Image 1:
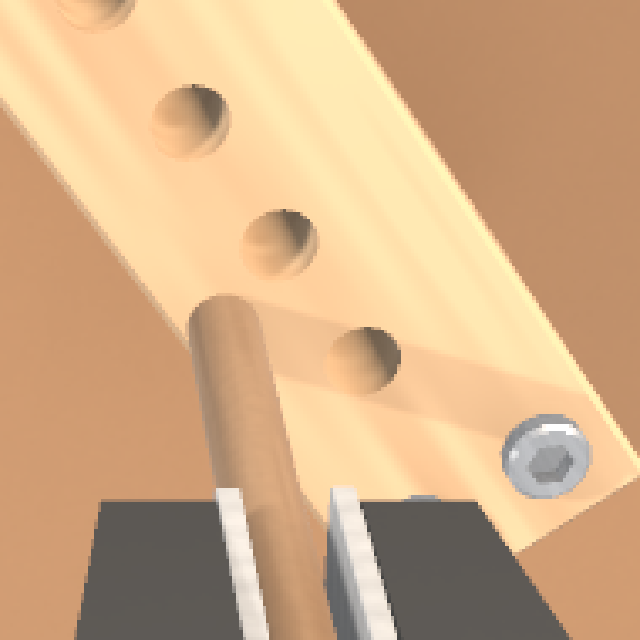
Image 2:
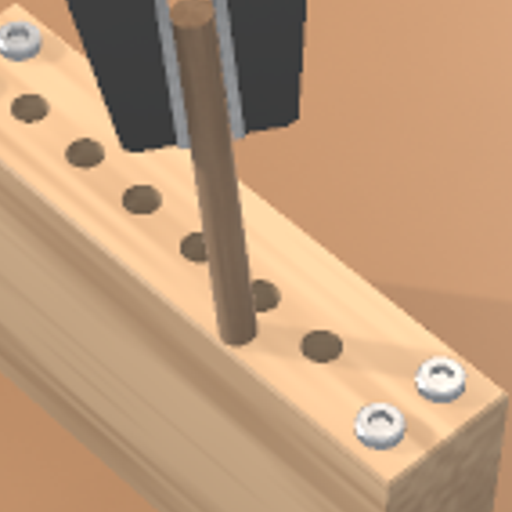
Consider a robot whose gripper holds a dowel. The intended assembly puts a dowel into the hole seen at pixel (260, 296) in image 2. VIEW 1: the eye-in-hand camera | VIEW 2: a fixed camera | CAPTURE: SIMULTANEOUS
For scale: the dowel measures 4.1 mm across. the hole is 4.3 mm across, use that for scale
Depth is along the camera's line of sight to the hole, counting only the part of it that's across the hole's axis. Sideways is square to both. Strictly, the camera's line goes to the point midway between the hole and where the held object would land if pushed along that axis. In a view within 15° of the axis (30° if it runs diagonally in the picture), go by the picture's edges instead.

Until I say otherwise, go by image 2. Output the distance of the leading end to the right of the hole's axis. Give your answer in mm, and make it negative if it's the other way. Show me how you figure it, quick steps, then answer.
Leading end at [238, 331], hole at [260, 296]
Gap along the axis ≈ 0.4 mm
Pushed straight in, it lands at [238, 333]
Its miss has a component of 20.8 px to the left
Scale that way ≈ 9.75 px/mm
Offset = 20.8 / 9.75 = 2.1 mm
=> -2.1
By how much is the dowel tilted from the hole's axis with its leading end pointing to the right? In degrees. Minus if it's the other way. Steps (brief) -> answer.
Leading end at [238, 331]
30 mm back along its center line: [206, 116]
If it were straight, that would be at [242, 122]
The difference has a component of 35.7 px to the left
At about 10.69 px/mm, that's 35.7 / 10.69 = 3.3 mm
Its back end leans asin(3.3 / 30) = 6° that way, so its leading end points to the right
=> 6
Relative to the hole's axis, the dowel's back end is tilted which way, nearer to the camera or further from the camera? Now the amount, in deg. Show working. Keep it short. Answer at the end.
Leading end at [238, 331]
30 mm back along its center line: [206, 116]
If it were straight, that would be at [242, 122]
The difference has a component of 6.5 px further from the camera
At about 7.79 px/mm, that's 6.5 / 7.79 = 0.8 mm
Its back end leans asin(0.8 / 30) = 2° that way, so its leading end points nearer to the camera
=> 2 degrees further
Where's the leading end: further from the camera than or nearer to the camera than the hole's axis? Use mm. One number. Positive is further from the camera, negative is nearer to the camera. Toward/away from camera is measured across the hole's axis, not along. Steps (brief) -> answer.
Image 2: leading end at [238, 331], hole at [260, 296]
Image 1: leading end at [223, 328], hole at [279, 245]
Let g be the gap along the axis, d the offset away from image 2's camera, and s the offset to the right in image 2
s ≈ -2.1 mm
In image 2 it looks -3.6 mm out along the axis: 0.65 g + 0.76 d = -3.6
In image 1 it looks 2.7 mm out along the axis: 0.48 g - 0.71 d + 0.51 s = 2.7
Solving: g = 0.4 mm, d = -5.1 mm
=> -5.1
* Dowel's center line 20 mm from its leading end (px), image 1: [260, 499]
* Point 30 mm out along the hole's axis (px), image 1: [418, 531]
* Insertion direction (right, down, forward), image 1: [-0.13, -0.48, 0.87]
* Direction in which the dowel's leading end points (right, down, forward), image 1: [-0.02, -0.44, 0.90]
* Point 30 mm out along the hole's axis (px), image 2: [266, 86]
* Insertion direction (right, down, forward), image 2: [0.00, 0.58, 0.81]
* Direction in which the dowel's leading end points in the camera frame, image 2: [0.11, 0.60, 0.79]
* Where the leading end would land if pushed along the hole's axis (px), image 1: [222, 325]
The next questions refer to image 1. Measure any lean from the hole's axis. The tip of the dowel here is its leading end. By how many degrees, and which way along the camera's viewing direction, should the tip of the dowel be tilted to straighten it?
5° toward the camera
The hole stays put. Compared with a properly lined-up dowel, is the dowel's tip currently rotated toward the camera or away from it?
The tip is rotated 5° away from the camera.
